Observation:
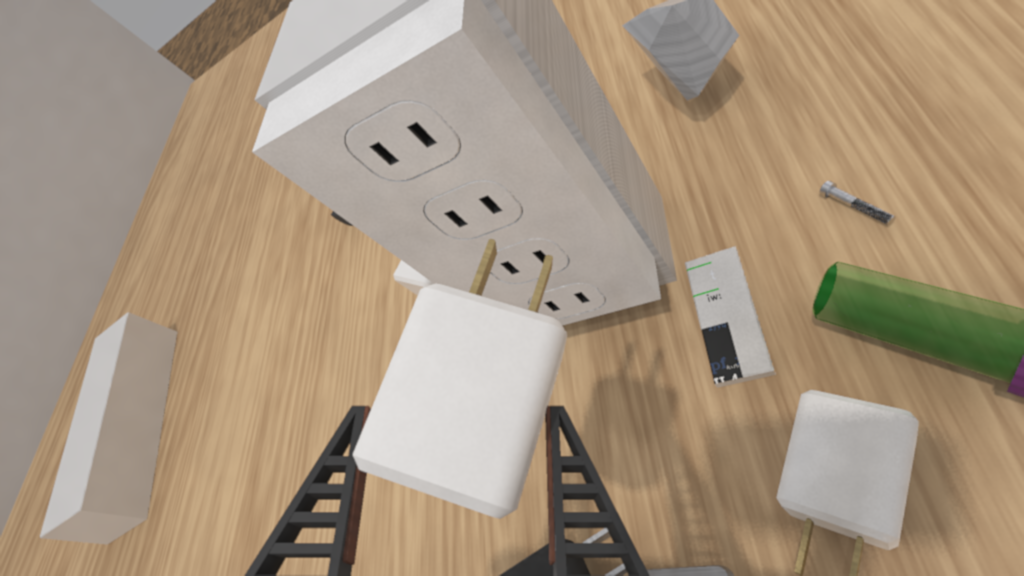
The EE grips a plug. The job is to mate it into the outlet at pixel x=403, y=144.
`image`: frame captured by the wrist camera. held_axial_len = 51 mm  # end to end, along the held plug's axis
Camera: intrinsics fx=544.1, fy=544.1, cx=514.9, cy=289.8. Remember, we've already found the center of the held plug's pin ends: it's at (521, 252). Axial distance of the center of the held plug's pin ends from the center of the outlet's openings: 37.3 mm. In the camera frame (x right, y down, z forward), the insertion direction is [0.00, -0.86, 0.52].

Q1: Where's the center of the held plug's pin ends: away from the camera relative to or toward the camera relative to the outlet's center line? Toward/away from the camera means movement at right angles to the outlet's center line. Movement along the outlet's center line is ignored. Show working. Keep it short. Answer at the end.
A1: Leading end at (521, 252), outlet at (403, 144)
Gap along the axis ≈ 37.3 mm
Pushed straight in, it lands at (520, 131)
Its miss has a component of 25.2 px toward the camera
Scale that way ≈ 2.94 px/mm
Offset = 25.2 / 2.94 = 8.6 mm
So: Toward
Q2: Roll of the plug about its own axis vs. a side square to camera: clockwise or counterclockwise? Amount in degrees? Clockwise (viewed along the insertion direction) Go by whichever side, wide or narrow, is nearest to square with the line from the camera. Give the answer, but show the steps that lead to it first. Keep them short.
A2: Across its leading end, its midline runs from (490, 243) to (552, 261)
Square to the camera, that would run from (490, 241) to (552, 263)
So it's rolled about 9° counterclockwise
So: Counterclockwise, 9°
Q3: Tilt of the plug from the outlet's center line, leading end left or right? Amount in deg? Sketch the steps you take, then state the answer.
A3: Leading end at (521, 252)
50 mm back along its center line: (439, 486)
If it were straight, that would be at (523, 495)
The difference has a component of 79.1 px left
At about 5.63 px/mm, that's 79.1 / 5.63 = 14.0 mm
Its tail end leans asin(14.0 / 50) = 16° that way, so its leading end points right
So: Right, 16°
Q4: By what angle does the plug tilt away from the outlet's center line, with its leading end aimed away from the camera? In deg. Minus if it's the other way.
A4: -13
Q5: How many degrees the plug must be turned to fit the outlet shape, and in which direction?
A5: 31° counterclockwise
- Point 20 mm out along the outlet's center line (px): (394, 204)
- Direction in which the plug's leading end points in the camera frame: [0.31, -0.89, 0.33]
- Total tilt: 21°
